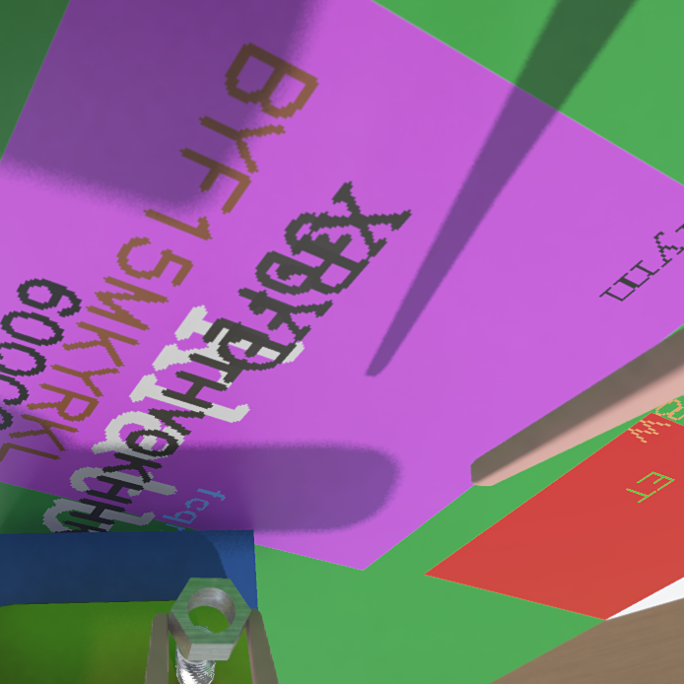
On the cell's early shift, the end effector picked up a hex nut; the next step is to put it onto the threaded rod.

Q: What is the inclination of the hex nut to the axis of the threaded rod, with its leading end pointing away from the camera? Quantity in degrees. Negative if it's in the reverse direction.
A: -2
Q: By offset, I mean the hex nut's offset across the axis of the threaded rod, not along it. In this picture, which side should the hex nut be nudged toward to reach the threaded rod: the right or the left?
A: It should be nudged toward the left.
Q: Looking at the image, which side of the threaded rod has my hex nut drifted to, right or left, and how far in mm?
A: Right, 1.7 mm
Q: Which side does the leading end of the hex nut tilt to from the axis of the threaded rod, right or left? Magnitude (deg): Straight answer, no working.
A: 7° left
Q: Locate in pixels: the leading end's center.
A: [206, 627]
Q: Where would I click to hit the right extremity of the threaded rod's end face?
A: [216, 643]
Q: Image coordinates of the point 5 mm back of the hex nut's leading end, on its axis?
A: [210, 614]
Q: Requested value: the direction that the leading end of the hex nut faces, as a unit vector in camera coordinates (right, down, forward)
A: [-0.20, 0.71, 0.67]
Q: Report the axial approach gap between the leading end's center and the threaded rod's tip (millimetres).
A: 7.2
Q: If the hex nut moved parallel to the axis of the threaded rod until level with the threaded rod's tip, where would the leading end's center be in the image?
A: [205, 643]
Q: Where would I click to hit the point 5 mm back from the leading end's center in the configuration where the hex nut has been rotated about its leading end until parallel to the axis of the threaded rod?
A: [206, 615]
